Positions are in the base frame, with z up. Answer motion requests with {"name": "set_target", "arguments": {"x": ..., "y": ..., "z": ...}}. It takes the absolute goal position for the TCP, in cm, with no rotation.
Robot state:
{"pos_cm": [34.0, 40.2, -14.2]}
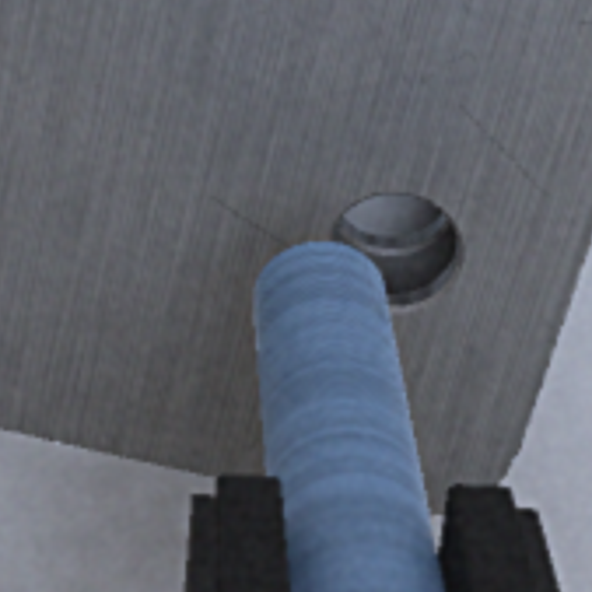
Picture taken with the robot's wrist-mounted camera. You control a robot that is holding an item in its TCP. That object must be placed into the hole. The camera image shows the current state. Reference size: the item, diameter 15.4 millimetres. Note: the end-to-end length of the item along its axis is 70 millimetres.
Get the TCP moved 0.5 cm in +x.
{"name": "set_target", "arguments": {"x": 34.5, "y": 40.2, "z": -14.2}}
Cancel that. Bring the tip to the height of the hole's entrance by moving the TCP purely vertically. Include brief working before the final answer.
Now at [34.0, 40.2, -14.2]
Move by [0.0, 0.0, -2.6]
x: 34.0 + 0.0 = 34.0
y: 40.2 + 0.0 = 40.2
z: -14.2 - 2.6 = -16.8
Answer: {"name": "set_target", "arguments": {"x": 34.0, "y": 40.2, "z": -16.8}}
